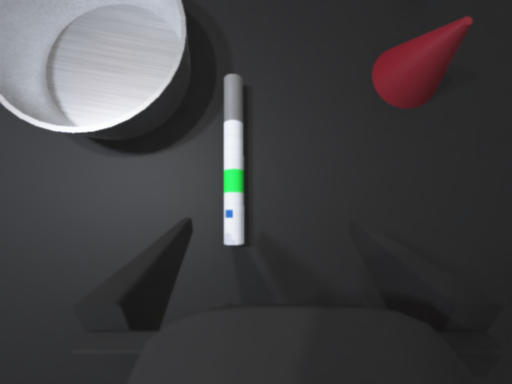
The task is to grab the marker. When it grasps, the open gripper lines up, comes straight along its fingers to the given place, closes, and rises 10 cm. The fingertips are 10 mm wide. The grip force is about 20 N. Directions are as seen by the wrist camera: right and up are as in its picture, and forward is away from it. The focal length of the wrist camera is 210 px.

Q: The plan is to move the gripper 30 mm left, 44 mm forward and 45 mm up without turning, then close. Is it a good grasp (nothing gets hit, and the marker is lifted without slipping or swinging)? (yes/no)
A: no

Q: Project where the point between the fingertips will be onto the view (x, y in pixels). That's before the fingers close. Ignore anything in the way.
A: (230, 160)

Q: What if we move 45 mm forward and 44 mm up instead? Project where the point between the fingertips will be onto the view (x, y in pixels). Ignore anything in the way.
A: (267, 161)

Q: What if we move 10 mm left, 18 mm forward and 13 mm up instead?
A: (254, 202)

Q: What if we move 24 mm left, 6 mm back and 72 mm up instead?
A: (228, 99)

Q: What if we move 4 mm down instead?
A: (271, 232)

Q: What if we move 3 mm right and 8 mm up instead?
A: (277, 211)

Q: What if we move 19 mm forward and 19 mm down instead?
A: (269, 248)

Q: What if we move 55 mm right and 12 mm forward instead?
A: (354, 222)
